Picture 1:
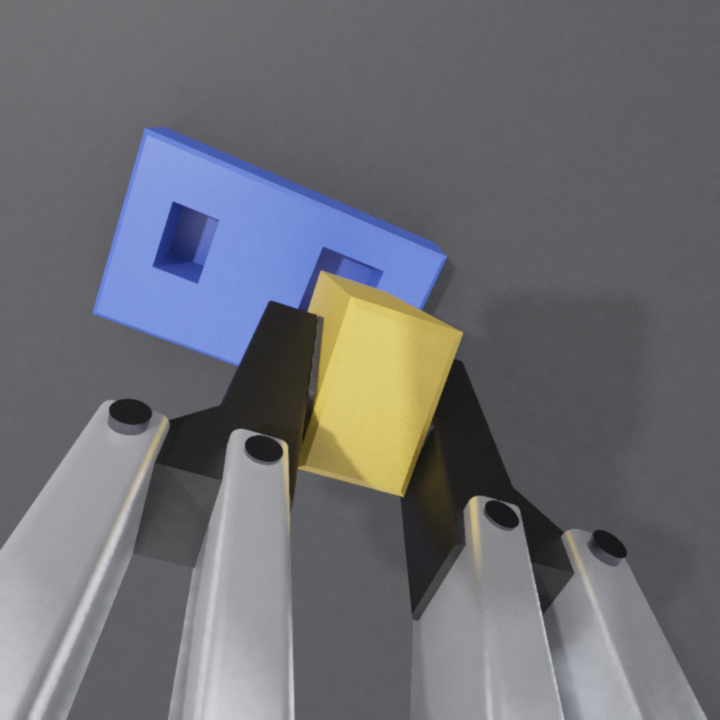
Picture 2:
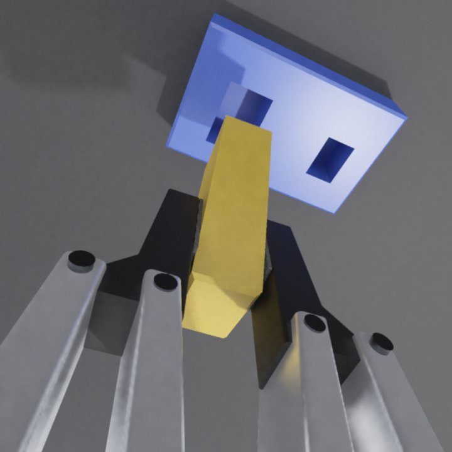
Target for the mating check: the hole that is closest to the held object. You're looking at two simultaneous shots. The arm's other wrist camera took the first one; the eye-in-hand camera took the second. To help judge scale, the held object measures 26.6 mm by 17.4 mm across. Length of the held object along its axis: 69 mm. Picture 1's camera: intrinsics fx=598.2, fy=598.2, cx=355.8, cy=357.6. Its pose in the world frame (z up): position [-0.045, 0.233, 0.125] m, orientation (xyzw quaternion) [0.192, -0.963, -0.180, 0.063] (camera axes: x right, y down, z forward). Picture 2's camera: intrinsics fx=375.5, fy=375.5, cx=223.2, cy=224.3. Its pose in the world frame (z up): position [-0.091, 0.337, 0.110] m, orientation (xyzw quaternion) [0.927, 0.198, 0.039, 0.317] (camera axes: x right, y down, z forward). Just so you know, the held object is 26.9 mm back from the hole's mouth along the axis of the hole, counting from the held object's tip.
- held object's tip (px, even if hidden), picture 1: (336, 330)
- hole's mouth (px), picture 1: (335, 302)
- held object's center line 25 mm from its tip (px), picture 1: (347, 347)
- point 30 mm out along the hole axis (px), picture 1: (337, 336)
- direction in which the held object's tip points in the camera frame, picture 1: [-0.12, -0.20, 0.97]
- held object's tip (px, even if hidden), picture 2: (236, 150)
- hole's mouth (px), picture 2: (238, 121)
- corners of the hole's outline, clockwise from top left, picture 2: (231, 81), (273, 100), (244, 156), (205, 140)
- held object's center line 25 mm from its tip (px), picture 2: (229, 194)
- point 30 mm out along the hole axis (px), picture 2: (236, 152)
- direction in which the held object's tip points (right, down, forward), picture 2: [0.12, -0.73, 0.67]
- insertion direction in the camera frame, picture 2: [0.05, -0.60, 0.80]
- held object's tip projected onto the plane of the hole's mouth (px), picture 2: (238, 122)
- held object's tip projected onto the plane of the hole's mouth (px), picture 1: (334, 300)
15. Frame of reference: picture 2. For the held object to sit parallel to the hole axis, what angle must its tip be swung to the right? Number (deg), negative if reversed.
-4
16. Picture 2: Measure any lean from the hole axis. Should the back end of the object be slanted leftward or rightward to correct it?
It should be slanted rightward.
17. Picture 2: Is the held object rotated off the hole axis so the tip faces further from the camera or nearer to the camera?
nearer
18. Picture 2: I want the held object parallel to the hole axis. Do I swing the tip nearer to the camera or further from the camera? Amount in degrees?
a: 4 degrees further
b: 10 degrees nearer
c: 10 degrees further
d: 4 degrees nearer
c
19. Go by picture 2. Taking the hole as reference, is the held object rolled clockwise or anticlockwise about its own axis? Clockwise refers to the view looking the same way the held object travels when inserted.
anticlockwise
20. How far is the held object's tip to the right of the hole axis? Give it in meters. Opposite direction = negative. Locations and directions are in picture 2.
0.0001
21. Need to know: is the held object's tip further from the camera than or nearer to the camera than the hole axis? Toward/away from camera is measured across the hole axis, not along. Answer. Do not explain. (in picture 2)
further
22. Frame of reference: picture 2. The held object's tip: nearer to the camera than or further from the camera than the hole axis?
further
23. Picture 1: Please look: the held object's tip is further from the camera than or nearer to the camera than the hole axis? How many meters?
0.0006 m nearer
